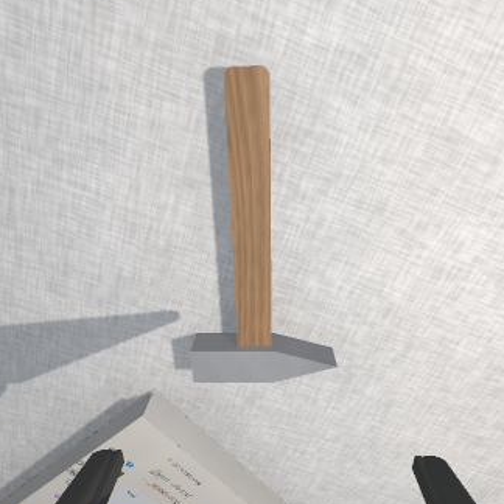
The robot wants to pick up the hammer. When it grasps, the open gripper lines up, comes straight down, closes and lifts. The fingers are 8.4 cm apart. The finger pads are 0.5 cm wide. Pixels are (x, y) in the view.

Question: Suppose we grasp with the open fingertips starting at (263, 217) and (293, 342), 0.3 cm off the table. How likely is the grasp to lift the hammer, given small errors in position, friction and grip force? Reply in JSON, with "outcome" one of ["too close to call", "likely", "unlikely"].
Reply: {"outcome": "unlikely"}
